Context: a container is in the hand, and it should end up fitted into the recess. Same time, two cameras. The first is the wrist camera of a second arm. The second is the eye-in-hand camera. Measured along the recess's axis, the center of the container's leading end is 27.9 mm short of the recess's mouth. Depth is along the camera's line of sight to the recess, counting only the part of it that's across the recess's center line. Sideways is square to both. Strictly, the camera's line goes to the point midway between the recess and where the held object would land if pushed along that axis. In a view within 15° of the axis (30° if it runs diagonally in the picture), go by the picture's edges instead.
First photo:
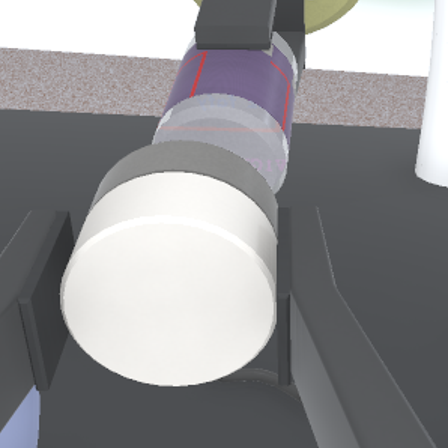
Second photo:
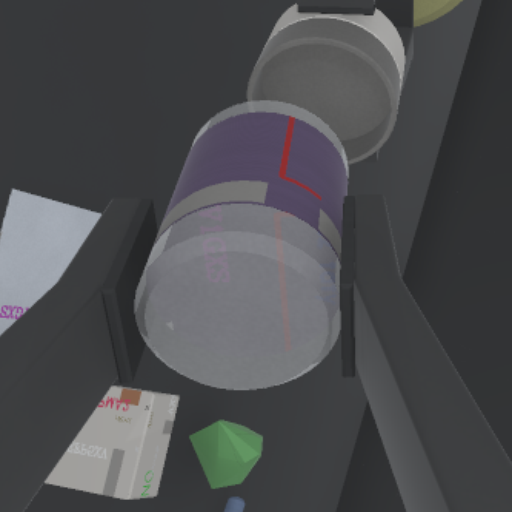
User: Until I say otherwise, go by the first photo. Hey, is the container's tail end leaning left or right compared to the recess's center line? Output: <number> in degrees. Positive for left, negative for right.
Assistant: -3
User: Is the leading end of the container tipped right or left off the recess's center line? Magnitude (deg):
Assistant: left, 3°
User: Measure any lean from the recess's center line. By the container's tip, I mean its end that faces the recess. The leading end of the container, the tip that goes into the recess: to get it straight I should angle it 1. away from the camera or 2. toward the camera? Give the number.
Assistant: 2
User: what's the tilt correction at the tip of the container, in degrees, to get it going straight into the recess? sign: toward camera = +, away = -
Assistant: +8°
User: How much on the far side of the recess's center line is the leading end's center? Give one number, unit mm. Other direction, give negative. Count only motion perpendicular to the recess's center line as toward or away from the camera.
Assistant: 4.7
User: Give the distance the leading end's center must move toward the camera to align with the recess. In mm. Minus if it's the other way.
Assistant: 4.7
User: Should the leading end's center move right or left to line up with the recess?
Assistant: left
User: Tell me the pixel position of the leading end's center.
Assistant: [217, 167]
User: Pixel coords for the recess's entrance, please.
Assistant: [187, 220]
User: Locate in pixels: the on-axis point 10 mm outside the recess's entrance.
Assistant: [192, 191]
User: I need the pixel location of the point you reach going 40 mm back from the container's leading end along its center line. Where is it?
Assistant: [238, 75]
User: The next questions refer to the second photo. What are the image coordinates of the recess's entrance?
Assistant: [321, 106]
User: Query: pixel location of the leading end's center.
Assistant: [270, 165]
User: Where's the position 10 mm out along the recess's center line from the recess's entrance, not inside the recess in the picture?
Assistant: [314, 129]
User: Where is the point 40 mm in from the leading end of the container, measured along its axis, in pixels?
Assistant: [242, 302]
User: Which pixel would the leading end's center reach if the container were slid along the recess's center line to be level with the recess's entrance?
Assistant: [297, 93]
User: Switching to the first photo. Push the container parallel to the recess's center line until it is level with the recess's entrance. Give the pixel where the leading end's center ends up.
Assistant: [205, 243]
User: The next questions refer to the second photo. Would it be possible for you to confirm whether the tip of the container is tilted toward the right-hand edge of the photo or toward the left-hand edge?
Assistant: It is tilted toward the left-hand edge.
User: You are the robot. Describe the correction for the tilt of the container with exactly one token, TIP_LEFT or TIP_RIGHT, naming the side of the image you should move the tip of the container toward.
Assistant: TIP_RIGHT
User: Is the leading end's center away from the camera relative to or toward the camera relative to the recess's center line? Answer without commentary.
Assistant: toward
